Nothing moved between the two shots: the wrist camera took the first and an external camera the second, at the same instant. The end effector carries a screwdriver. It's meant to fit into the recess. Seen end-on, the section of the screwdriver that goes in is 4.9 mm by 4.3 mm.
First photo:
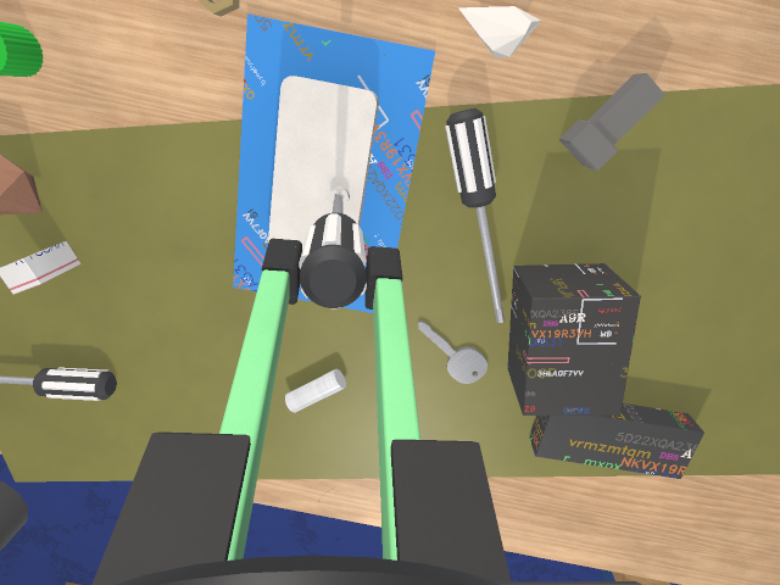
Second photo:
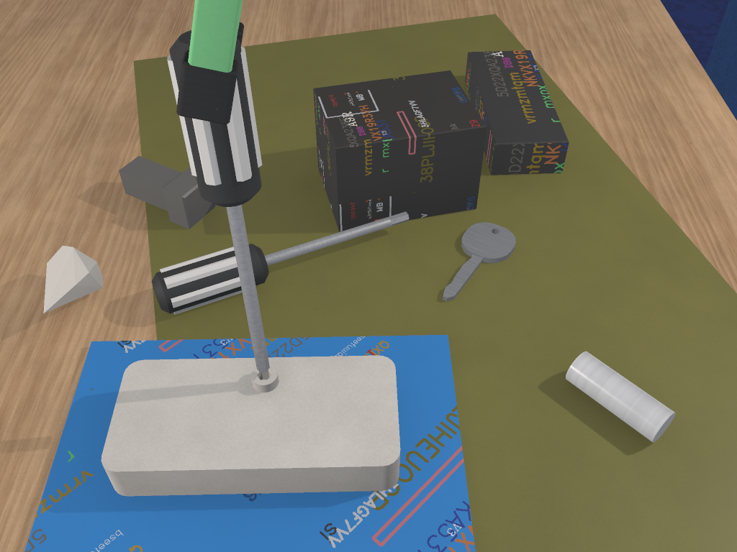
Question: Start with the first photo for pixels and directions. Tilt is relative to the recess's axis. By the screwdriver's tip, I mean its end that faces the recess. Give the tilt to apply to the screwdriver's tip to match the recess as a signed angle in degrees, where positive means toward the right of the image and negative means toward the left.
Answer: +8°
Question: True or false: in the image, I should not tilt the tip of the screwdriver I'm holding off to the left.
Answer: True
